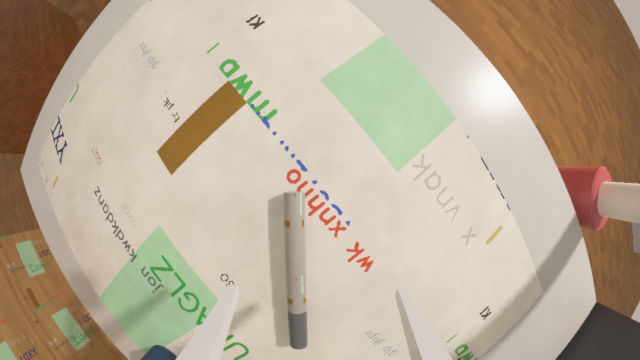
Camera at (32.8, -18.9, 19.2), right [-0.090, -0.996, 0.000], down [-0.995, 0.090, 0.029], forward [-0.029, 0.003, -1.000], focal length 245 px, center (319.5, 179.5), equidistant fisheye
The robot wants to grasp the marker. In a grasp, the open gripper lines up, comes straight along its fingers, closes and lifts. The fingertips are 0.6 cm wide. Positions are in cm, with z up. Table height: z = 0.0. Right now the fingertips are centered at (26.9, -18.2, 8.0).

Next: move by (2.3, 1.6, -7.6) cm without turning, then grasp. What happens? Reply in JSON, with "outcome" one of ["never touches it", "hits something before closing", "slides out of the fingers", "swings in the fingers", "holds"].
{"outcome": "holds"}
